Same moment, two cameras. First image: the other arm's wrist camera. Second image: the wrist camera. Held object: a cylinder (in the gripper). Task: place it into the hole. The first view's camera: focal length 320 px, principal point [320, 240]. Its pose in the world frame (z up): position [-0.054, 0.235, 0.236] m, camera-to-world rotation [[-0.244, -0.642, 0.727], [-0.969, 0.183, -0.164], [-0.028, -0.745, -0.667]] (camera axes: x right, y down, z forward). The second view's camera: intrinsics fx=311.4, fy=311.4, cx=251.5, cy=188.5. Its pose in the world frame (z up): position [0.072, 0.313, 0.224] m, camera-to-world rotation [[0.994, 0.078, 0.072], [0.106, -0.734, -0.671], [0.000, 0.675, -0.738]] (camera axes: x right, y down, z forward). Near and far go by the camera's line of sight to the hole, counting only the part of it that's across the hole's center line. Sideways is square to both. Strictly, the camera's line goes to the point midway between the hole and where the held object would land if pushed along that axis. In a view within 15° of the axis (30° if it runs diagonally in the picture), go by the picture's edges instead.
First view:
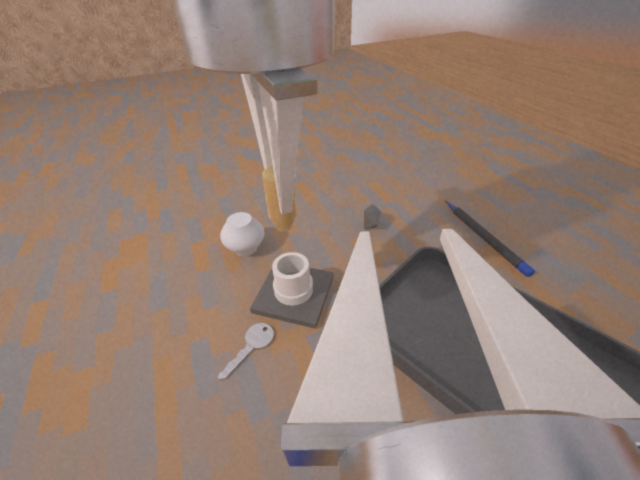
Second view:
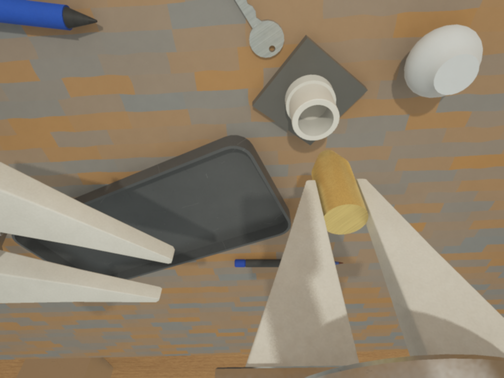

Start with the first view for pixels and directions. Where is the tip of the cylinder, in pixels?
[284, 227]
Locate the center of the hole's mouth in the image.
[290, 264]
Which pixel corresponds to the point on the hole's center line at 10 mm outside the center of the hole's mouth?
[289, 255]
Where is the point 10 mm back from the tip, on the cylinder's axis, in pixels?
[282, 215]
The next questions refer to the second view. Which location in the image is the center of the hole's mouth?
[315, 121]
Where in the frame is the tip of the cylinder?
[326, 157]
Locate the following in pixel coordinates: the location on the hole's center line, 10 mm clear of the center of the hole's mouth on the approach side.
[318, 129]
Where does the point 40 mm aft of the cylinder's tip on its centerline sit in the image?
[343, 215]
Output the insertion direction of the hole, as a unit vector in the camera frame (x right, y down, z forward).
[0.00, -0.67, 0.74]
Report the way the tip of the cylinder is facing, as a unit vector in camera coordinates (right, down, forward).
[0.00, -0.68, 0.73]
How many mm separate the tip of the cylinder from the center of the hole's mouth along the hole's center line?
38.5 mm
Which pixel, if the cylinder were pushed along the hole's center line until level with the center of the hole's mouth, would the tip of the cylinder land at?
[315, 119]
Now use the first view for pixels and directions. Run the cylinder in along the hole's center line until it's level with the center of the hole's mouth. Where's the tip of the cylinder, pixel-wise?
[289, 265]
